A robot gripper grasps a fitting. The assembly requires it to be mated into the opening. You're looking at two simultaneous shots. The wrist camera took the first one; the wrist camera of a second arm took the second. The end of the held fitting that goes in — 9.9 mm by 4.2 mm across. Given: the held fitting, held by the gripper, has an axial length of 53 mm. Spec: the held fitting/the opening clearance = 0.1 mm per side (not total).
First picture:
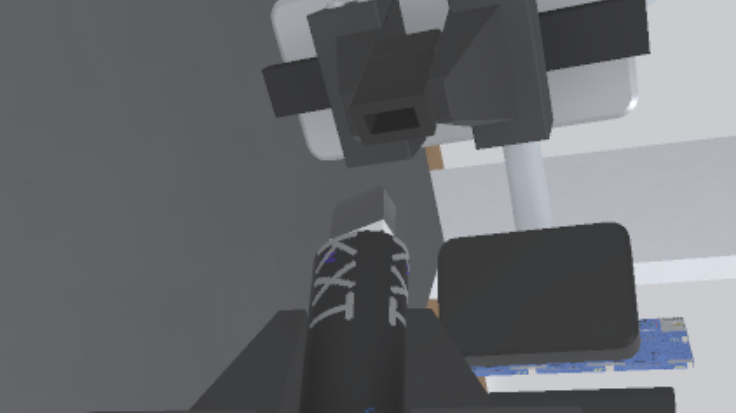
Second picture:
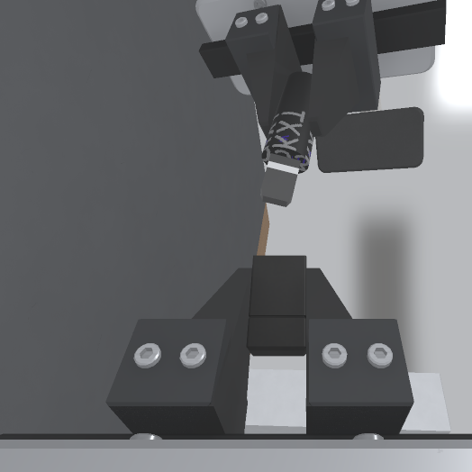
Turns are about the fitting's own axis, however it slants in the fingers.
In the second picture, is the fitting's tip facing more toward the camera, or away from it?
toward

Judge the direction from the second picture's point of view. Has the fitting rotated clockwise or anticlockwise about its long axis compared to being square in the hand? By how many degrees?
clockwise, 26 degrees
